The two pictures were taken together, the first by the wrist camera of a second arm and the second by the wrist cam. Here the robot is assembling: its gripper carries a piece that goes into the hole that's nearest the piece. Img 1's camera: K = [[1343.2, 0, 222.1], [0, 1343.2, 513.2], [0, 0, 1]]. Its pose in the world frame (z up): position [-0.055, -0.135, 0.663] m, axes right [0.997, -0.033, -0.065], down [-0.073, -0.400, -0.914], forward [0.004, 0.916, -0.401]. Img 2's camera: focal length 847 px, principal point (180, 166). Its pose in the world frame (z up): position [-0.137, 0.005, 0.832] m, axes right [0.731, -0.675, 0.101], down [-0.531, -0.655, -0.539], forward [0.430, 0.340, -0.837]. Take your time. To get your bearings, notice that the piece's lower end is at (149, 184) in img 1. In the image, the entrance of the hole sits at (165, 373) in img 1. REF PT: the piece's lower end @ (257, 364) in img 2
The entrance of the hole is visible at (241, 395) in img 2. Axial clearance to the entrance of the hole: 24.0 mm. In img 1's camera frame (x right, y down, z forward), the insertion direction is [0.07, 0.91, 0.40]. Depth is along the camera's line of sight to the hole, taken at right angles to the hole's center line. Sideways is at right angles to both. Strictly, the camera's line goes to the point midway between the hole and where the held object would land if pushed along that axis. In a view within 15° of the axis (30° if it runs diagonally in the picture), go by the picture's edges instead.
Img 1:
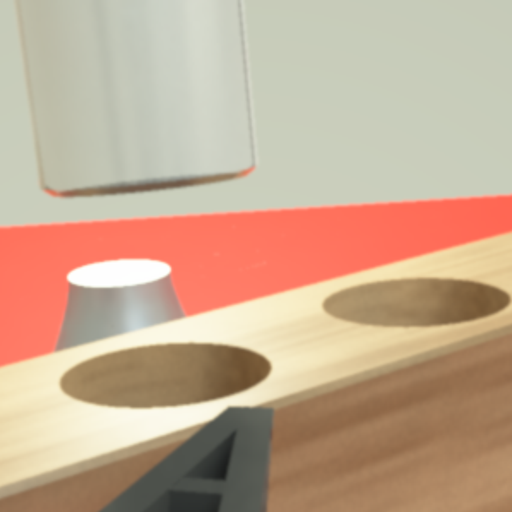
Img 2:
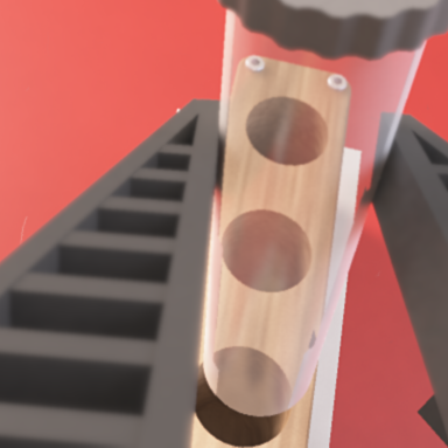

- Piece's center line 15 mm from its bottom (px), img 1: (135, 55)
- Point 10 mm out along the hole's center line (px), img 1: (159, 297)
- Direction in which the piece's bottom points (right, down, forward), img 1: [0.10, 0.95, 0.30]
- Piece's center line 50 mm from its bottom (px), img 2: (277, 262)
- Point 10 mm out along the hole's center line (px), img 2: (248, 383)
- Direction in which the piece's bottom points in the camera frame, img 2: [0.00, 0.59, 0.81]
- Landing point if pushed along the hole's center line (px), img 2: (241, 394)
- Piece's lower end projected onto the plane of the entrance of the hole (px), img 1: (166, 372)
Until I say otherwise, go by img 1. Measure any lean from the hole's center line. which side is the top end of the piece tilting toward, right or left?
left
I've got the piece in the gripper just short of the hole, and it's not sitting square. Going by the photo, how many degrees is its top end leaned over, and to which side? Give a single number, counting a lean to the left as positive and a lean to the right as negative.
2°
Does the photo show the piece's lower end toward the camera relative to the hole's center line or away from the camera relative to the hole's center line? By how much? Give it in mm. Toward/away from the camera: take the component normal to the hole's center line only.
0 mm
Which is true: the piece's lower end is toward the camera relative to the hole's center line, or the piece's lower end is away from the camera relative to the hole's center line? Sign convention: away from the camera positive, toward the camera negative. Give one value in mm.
0
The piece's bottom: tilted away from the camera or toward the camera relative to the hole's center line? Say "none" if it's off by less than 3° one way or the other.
Toward
